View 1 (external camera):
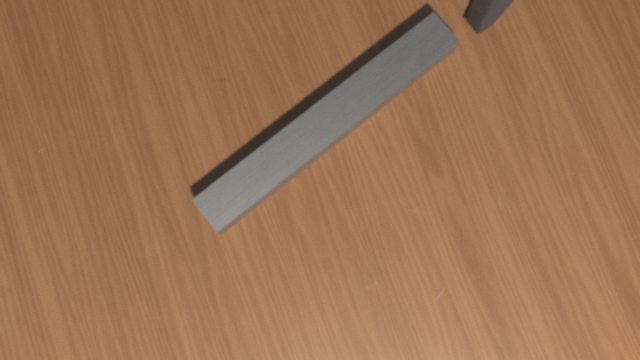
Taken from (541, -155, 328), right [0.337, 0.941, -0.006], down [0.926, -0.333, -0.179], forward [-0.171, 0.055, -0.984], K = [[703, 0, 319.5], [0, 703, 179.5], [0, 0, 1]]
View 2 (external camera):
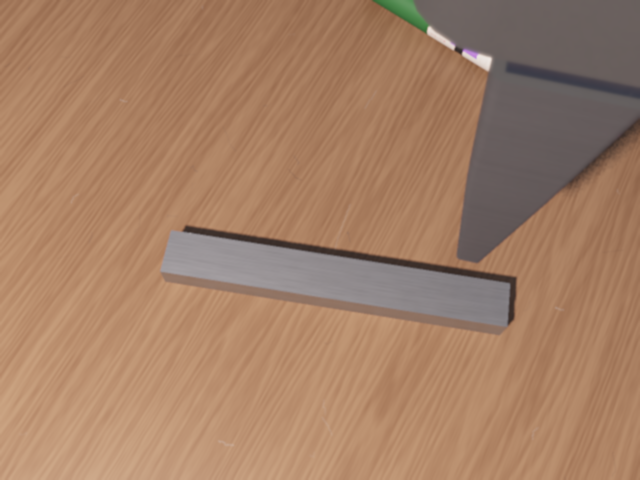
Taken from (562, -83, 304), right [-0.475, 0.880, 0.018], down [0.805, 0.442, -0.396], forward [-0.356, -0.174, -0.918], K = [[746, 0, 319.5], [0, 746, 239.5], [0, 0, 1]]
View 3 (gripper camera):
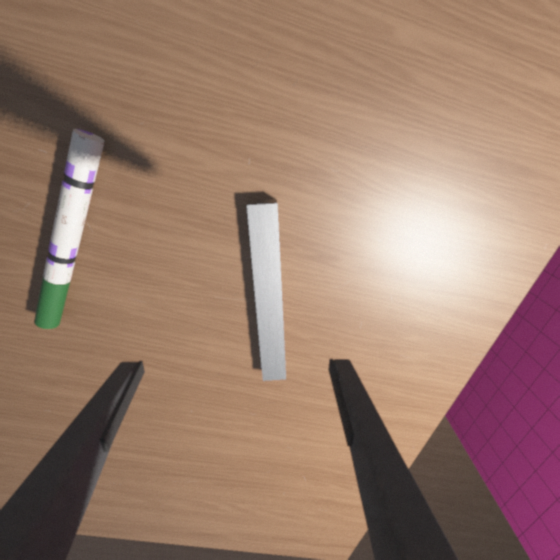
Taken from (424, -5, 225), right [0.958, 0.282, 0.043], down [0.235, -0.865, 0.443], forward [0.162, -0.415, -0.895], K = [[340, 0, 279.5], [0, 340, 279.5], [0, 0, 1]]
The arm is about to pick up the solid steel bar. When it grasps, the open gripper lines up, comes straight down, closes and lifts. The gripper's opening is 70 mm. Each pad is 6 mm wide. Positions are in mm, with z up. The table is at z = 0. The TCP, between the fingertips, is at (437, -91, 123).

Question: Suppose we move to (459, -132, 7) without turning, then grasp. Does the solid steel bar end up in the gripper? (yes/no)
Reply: yes

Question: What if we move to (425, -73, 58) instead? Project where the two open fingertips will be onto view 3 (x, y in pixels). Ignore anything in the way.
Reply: (163, 250) and (297, 250)

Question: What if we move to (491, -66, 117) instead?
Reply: (298, 333) and (474, 332)

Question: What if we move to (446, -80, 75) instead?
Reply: (194, 285) and (334, 285)

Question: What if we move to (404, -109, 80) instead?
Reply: (98, 322) and (240, 321)
